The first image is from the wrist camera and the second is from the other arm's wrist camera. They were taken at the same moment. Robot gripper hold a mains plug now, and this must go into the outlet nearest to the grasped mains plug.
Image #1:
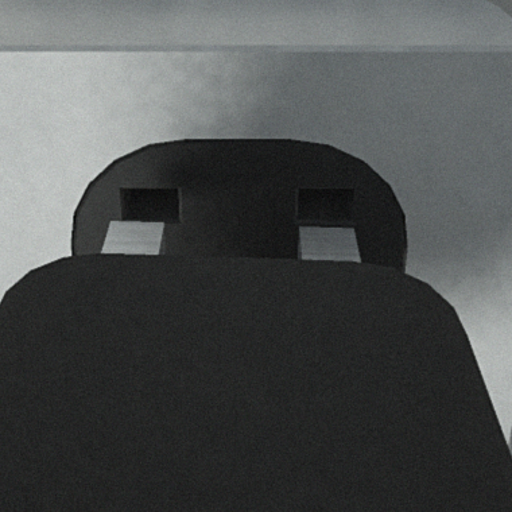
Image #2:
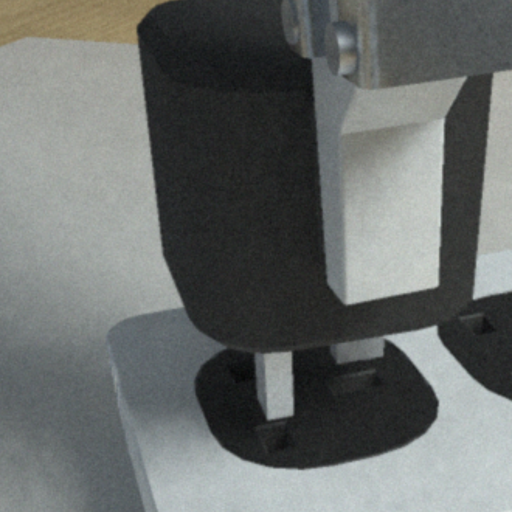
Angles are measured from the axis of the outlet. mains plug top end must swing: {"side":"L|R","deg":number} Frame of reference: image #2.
{"side":"L","deg":2}
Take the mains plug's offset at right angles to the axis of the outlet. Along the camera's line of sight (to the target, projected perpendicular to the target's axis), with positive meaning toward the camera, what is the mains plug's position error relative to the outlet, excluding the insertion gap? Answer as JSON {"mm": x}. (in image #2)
{"mm": 0.9}
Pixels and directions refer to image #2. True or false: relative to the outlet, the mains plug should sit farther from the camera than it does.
True
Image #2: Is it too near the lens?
Yes
